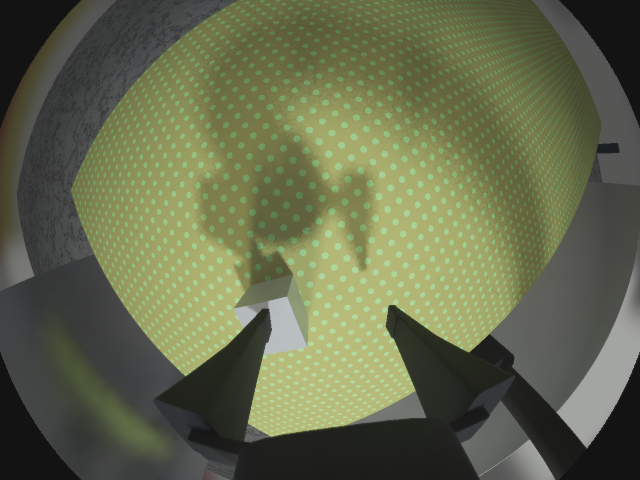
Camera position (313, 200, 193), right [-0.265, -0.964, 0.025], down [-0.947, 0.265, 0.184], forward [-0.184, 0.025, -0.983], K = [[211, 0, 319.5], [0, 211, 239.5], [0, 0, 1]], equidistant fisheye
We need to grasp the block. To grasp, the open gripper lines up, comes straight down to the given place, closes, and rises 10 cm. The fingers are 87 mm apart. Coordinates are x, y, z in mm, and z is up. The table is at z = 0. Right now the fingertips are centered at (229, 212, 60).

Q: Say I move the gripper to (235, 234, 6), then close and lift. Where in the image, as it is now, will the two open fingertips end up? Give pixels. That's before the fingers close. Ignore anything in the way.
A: (258, 290) and (347, 290)

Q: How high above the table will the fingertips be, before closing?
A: 6 mm

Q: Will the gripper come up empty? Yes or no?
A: Yes

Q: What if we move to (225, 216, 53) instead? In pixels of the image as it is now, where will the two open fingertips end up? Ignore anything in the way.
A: (270, 321) and (381, 318)

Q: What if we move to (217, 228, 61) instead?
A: (257, 336) and (370, 334)
